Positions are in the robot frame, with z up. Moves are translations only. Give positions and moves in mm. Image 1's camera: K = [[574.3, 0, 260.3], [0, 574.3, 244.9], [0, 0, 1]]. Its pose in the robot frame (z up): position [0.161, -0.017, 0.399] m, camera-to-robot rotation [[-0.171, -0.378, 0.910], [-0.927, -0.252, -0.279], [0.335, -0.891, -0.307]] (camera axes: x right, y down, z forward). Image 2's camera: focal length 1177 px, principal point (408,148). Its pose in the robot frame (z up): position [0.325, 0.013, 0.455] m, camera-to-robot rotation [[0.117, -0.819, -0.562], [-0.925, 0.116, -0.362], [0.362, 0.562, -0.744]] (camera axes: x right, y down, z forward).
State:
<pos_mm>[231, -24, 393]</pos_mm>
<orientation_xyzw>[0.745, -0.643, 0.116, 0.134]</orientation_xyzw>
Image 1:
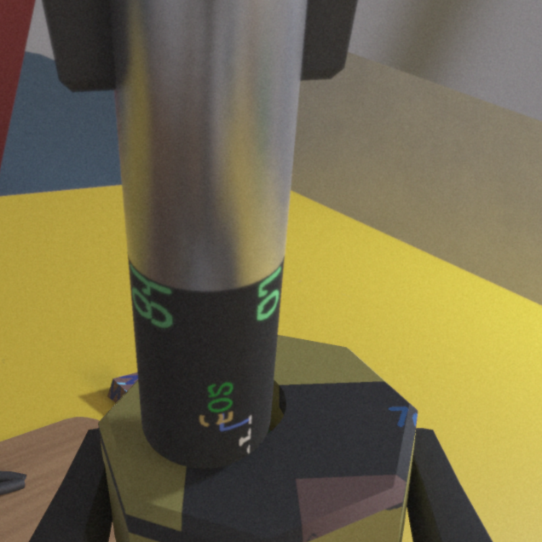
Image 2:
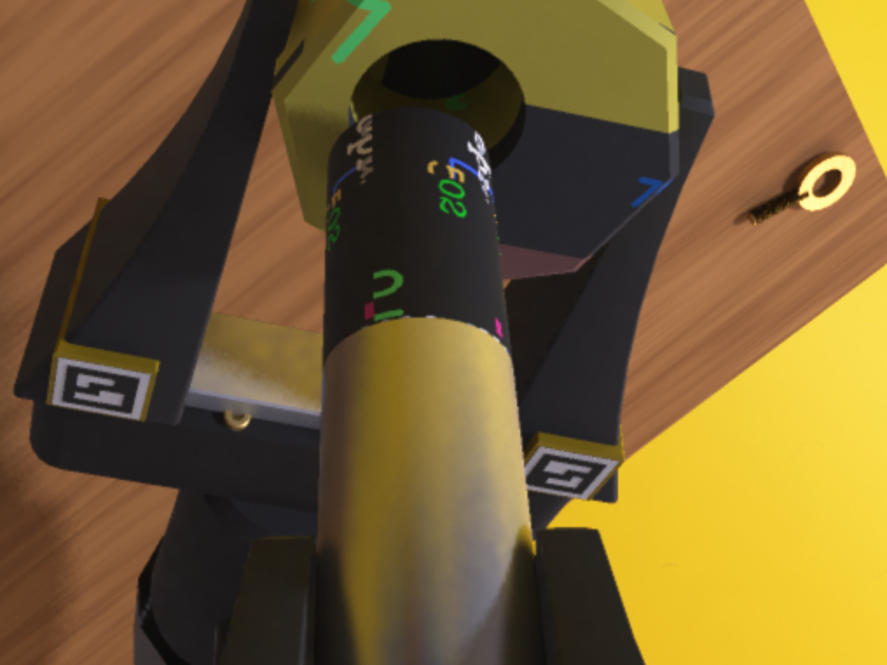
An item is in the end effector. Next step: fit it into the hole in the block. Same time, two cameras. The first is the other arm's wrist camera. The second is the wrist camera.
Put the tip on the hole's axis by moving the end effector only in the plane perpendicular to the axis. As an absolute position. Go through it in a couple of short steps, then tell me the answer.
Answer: Now at [231, -24, 393]
Move by [6, -3, 1]
x: 231 + 6 = 237
y: -24 - 3 = -27
z: 393 + 1 = 394
So: [237, -27, 394]
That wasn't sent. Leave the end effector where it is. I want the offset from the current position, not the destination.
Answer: [0, 0, 0]
